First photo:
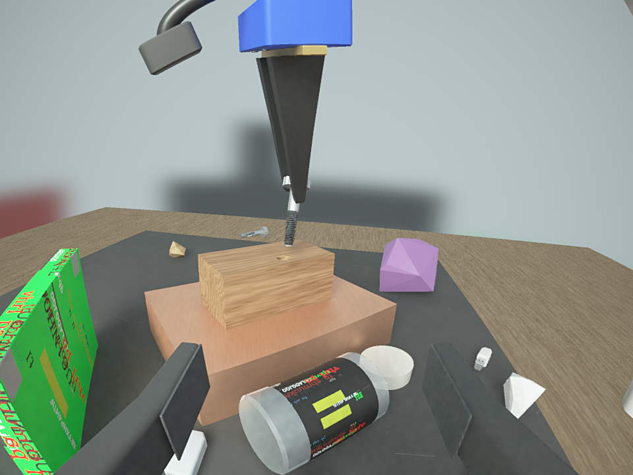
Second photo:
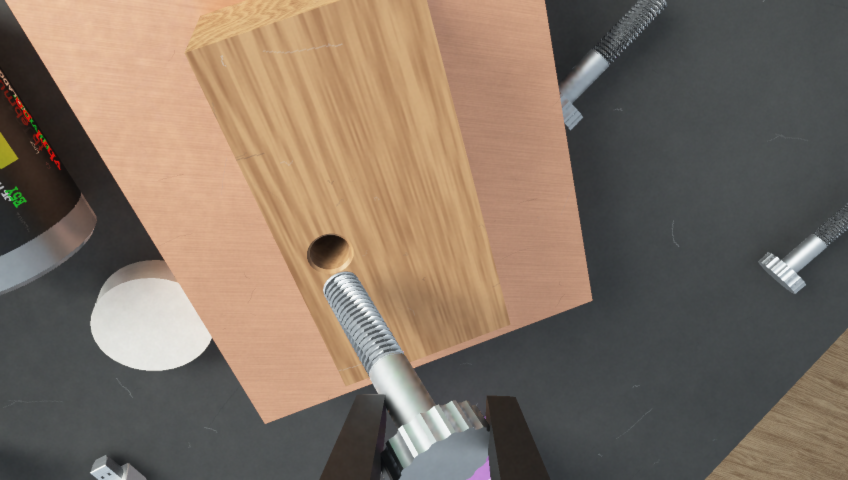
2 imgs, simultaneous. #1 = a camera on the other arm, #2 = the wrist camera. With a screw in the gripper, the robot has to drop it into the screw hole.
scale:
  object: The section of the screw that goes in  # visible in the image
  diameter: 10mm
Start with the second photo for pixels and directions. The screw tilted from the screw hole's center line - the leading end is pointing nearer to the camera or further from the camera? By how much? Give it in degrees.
Nearer, 13°
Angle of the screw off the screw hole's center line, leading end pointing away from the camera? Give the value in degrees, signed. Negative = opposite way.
-13
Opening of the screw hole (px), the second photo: x=330, y=254
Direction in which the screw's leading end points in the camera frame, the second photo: [-0.46, -0.60, 0.66]
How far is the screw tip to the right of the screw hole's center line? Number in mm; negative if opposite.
0.9
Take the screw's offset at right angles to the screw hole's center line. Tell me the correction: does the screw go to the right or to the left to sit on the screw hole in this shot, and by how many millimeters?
To the left, 0.9 millimeters
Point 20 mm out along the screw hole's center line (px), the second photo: x=338, y=295
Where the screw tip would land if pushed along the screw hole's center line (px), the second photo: x=336, y=265
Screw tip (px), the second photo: x=340, y=284
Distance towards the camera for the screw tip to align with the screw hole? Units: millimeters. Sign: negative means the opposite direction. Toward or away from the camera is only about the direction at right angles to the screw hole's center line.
3.9
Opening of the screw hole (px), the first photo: x=284, y=258
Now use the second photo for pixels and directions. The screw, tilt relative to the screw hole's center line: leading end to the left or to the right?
Left
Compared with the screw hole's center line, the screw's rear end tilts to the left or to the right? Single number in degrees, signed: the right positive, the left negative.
14
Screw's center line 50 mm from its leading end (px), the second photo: x=428, y=437
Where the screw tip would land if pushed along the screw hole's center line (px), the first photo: x=288, y=257
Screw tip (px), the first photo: x=288, y=246
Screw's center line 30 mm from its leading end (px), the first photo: x=293, y=211
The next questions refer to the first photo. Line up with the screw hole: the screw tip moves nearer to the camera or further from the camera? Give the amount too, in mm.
Nearer, 2.5 mm
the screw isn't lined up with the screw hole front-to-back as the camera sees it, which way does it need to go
forward, toward the camera
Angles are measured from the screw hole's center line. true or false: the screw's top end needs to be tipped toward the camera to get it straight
true
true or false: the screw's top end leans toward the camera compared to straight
false
